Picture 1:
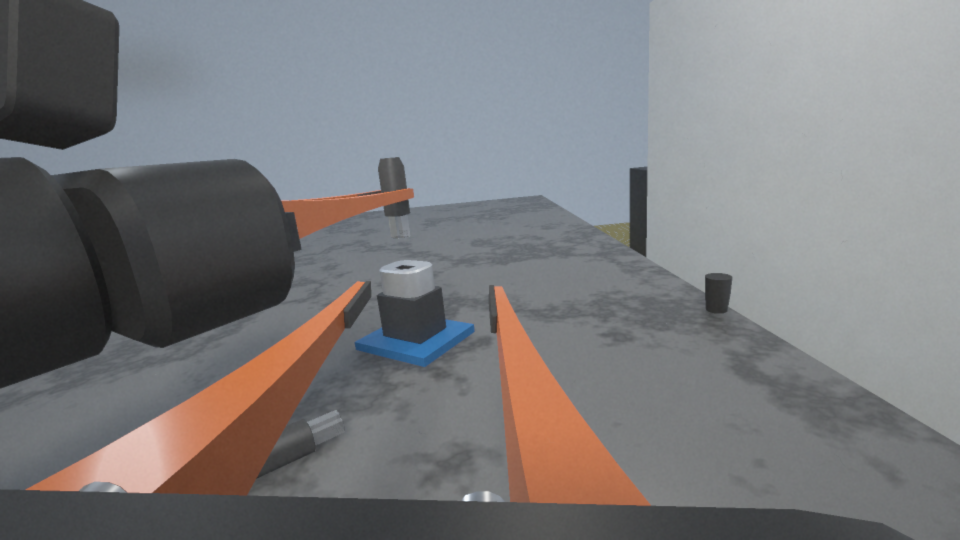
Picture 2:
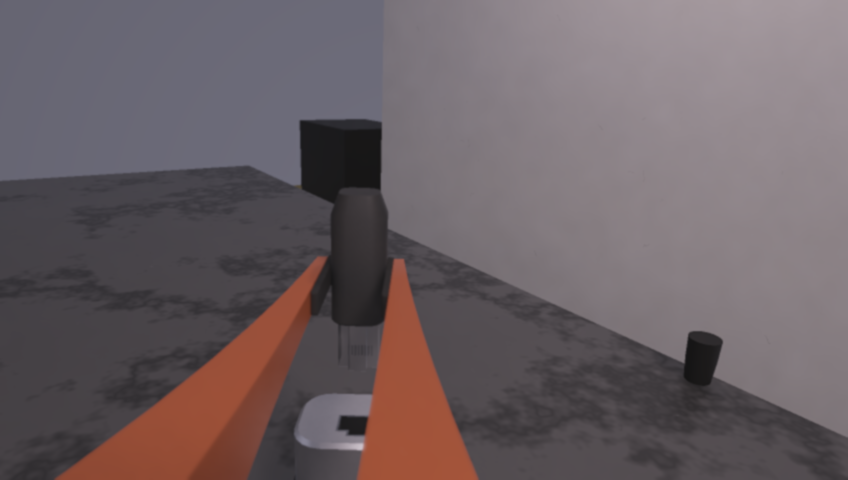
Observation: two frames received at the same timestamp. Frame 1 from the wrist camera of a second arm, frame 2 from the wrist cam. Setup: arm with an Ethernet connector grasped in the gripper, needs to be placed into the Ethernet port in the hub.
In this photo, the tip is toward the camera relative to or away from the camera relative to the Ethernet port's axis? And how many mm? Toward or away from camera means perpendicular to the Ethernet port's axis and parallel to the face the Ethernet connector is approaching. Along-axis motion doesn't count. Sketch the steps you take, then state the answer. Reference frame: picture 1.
Picture 1: tip at [400, 236], Ethernet port at [405, 267]
Picture 2: tip at [359, 362], Ethernet port at [359, 423]
Let g be the gap along the axis, d the offset away from picture 1's camera, and s the offset to the right in picture 1
s ≈ 0.0 mm
In picture 1 it looks 20.8 mm out along the axis: 0.97 g + 0.25 d = 20.8
In picture 2 it looks 0.0 mm across the axis (right is positive): -0.62 d + 0.79 s = 0.0
Solving: g = 21.4 mm, d = 0.0 mm
Answer: 0.0 mm
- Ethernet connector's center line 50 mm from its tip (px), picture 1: [390, 161]
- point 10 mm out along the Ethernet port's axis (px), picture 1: [403, 253]
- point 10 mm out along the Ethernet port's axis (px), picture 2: [359, 395]
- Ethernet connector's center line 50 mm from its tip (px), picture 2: [359, 199]
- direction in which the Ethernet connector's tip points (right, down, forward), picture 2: [-0.04, 0.96, 0.29]
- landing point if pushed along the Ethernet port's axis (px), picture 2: [358, 423]
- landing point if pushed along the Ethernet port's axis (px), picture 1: [405, 267]
